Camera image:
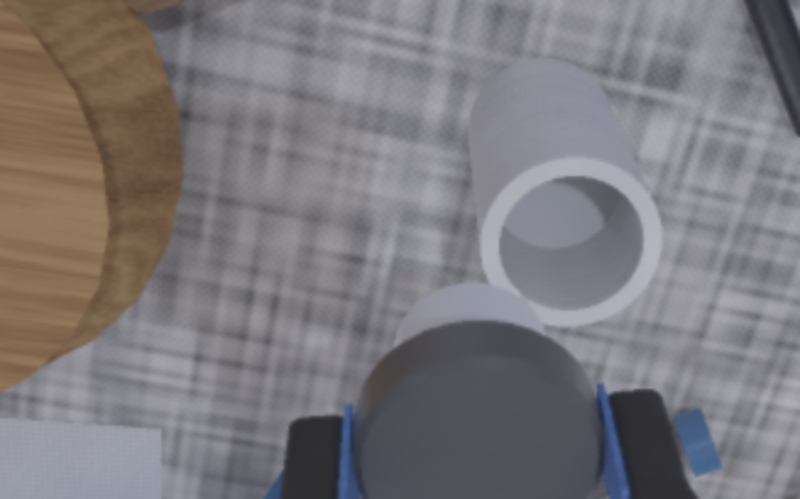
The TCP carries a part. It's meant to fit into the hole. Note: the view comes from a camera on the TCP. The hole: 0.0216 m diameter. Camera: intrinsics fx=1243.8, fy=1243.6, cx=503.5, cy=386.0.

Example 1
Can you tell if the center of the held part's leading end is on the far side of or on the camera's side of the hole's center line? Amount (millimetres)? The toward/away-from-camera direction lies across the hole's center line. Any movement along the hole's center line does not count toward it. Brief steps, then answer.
Leading end at (470, 348), hole at (571, 245)
Gap along the axis ≈ 24.9 mm
Pushed straight in, it lands at (464, 269)
Its miss has a component of 6.1 px away from the camera
Scale that way ≈ 6.17 px/mm
Offset = 6.1 / 6.17 = 1.0 mm
Answer: Far side, 1.0 mm
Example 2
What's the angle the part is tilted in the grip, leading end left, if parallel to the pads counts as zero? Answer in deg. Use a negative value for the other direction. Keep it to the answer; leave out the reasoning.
0
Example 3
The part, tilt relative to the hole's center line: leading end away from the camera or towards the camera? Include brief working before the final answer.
Leading end at (470, 348)
20 mm back along its center line: (478, 440)
If it were straight, that would be at (476, 428)
The difference has a component of 12.8 px away from the camera
At about 7.2 px/mm, that's 12.8 / 7.2 = 1.8 mm
Its rear end leans asin(1.8 / 20) = 5° that way, so its leading end points towards the camera
Answer: Towards
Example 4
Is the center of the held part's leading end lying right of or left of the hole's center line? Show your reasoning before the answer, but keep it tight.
Leading end at (470, 348), hole at (571, 245)
Gap along the axis ≈ 24.9 mm
Pushed straight in, it lands at (464, 269)
Its miss has a component of 109.5 px left
Scale that way ≈ 6.73 px/mm
Offset = 109.5 / 6.73 = 16.3 mm
Answer: Left
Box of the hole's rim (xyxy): [498, 176, 643, 310]
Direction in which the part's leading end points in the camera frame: [-0.07, -0.57, 0.82]
